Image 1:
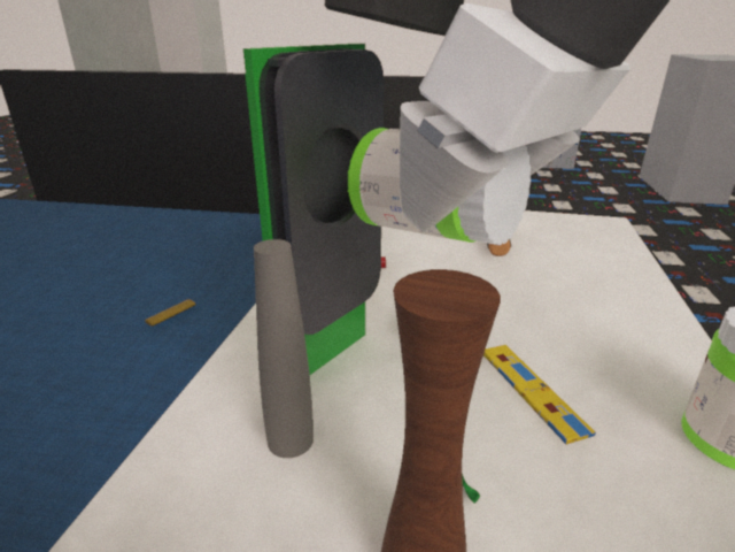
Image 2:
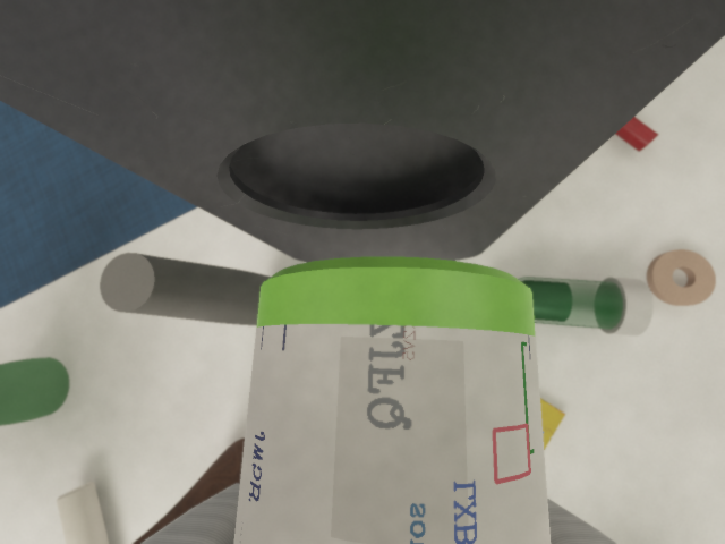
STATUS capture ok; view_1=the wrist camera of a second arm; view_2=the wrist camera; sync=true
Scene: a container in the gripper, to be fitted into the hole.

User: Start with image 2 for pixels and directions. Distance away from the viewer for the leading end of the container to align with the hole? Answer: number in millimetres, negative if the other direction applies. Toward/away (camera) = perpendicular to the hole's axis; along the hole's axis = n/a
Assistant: +2.7
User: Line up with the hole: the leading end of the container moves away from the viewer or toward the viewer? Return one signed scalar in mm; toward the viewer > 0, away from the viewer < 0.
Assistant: -2.7
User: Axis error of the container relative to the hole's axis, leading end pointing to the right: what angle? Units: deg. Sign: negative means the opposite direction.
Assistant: +2
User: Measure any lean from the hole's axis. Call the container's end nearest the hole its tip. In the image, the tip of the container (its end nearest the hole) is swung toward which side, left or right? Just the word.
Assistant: right
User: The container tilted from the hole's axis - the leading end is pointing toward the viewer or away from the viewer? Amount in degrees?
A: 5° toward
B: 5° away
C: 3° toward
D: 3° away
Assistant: B
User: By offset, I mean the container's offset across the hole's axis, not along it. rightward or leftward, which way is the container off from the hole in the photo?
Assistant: rightward
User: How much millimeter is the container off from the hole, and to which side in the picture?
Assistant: 7.1 mm to the right
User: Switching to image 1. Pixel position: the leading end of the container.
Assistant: (376, 177)
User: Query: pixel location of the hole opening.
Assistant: (339, 177)
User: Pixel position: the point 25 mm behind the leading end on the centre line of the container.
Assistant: (415, 181)
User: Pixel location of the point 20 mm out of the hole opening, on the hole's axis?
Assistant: (367, 184)
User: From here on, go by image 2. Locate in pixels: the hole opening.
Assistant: (357, 195)
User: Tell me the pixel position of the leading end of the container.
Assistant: (392, 287)
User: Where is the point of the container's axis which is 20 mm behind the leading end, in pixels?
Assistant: (390, 392)
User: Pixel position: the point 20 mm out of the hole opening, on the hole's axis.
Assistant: (357, 287)
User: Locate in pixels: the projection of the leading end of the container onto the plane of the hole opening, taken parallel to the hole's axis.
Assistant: (390, 190)
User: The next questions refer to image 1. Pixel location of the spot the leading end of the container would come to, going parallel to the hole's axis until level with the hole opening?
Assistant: (347, 171)
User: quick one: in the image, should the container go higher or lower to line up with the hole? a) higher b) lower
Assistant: b
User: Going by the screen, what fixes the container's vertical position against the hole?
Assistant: Bring it lower
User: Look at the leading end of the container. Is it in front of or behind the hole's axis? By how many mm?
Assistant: 6.2 mm behind
